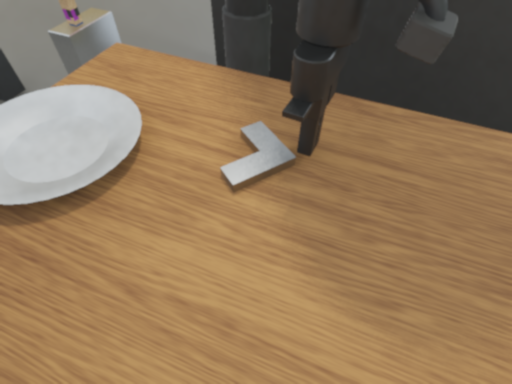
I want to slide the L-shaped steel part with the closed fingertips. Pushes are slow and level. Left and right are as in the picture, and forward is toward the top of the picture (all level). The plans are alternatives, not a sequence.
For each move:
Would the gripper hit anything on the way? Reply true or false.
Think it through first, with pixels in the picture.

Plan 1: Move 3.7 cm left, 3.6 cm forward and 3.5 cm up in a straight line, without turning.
Path of the gripper's tip: (307, 146) to (275, 100)
Height above the table: 0.7 cm to 4.3 cm
Nothing is in the way.
Answer: false

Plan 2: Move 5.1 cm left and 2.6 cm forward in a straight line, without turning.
Path of the gripper's tip: (307, 146) to (262, 131)
Height above the table: 0.7 cm to 0.7 cm
After 1.8 cm, a finger hits the L-shaped steel part at (283, 144).
Answer: true

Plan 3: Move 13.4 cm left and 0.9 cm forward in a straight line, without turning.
Path of the gripper's tip: (307, 146) to (190, 140)
Height above the table: 0.7 cm to 0.7 cm
After 1.2 cm, a finger hits the L-shaped steel part at (287, 148).
Answer: true
